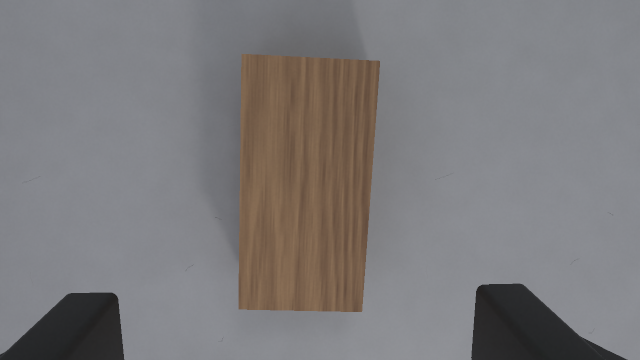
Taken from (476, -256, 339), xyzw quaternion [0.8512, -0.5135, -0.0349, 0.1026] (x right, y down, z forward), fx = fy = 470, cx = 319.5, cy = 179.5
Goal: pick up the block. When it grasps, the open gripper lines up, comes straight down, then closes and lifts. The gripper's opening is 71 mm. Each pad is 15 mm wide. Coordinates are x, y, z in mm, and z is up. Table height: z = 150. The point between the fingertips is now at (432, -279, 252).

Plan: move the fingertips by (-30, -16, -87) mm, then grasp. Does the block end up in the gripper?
Yes.

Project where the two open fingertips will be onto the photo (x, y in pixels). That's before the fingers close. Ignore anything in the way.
(210, 295) and (389, 291)

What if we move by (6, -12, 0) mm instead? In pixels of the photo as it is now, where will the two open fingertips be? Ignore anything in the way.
(191, 330) and (537, 322)
